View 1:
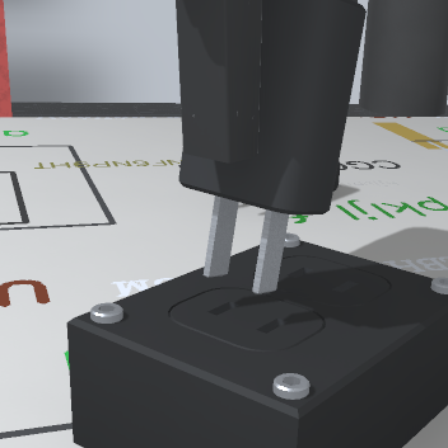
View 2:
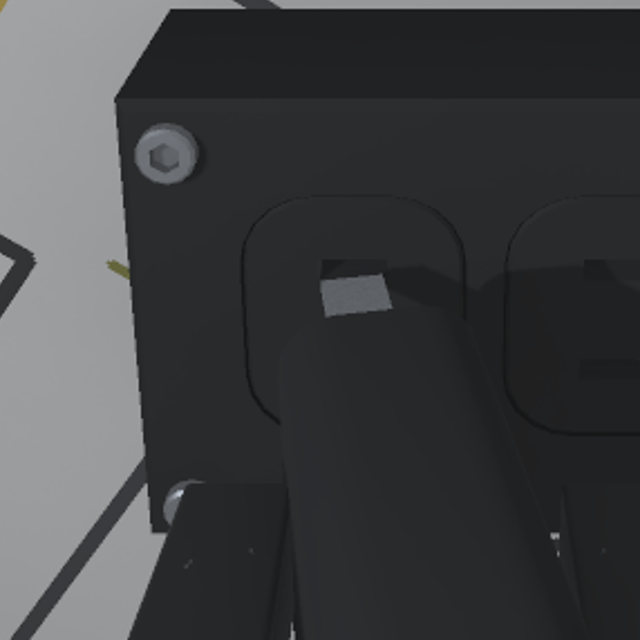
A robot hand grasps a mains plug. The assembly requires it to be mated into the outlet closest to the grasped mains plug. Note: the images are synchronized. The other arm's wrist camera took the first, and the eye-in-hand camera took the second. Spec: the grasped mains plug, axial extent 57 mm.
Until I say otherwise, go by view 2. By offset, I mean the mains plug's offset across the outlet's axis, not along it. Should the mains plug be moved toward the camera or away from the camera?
away from the camera
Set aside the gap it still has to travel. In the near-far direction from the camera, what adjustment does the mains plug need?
Move it farther from the camera.
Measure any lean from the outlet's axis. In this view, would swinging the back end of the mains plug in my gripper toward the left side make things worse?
No
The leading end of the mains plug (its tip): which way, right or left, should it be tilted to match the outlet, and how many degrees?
Right, 10.8°
